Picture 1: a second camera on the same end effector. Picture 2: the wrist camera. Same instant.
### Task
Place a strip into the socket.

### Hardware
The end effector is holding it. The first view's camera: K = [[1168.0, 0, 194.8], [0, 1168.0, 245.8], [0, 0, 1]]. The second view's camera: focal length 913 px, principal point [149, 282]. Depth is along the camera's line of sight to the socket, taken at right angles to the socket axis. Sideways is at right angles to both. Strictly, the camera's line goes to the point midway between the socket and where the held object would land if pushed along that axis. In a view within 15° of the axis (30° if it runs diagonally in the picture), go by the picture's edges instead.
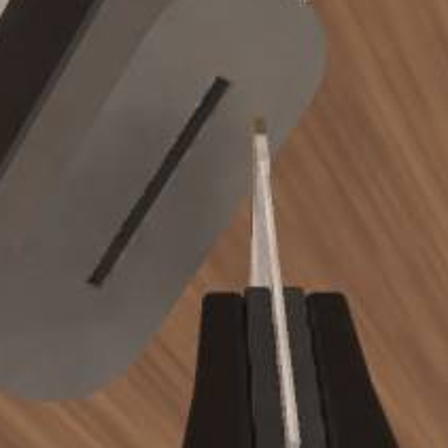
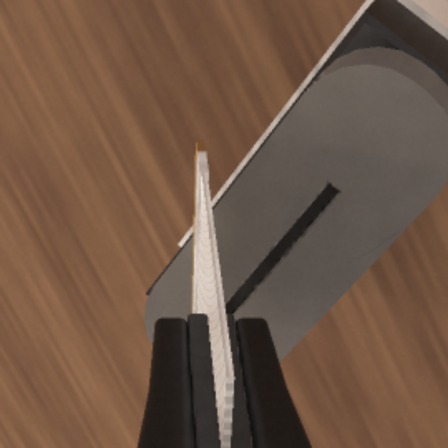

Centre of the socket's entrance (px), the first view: [157, 187]
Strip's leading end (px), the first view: [255, 230]
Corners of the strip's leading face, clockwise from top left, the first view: [253, 117], [264, 117], [257, 331], [247, 331]
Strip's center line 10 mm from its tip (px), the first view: [259, 281]
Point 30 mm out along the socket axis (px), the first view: [267, 371]
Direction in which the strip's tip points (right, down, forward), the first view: [0.00, -0.51, 0.86]
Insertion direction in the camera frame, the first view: [-0.34, -0.56, 0.76]
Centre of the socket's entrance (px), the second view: [272, 259]
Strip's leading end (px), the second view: [197, 232]
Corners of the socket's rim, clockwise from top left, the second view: [328, 183], [339, 192], [221, 327], [212, 320]
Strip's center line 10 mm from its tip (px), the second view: [201, 270]
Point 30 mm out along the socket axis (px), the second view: [209, 367]
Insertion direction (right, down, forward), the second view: [0.34, -0.40, 0.85]
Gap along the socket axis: 4.7 mm
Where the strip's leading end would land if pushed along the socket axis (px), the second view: [207, 220]
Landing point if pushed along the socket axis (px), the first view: [238, 206]

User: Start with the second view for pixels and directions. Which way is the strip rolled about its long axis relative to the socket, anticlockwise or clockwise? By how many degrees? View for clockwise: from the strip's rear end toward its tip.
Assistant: 32.6 deg anticlockwise

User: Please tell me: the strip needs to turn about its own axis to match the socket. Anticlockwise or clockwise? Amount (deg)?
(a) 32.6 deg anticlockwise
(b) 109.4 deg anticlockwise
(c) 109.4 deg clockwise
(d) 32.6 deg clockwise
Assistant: d

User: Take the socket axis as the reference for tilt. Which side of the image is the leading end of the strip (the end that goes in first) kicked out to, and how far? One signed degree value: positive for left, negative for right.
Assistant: 19.5°

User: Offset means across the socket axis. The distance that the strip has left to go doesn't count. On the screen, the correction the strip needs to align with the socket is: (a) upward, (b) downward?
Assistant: (b) downward

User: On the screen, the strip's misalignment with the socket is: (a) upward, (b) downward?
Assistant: (a) upward

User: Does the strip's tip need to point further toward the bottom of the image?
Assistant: Yes

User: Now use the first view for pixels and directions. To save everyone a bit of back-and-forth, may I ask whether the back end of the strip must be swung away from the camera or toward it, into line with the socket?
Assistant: Away

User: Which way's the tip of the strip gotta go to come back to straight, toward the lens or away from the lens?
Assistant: Toward
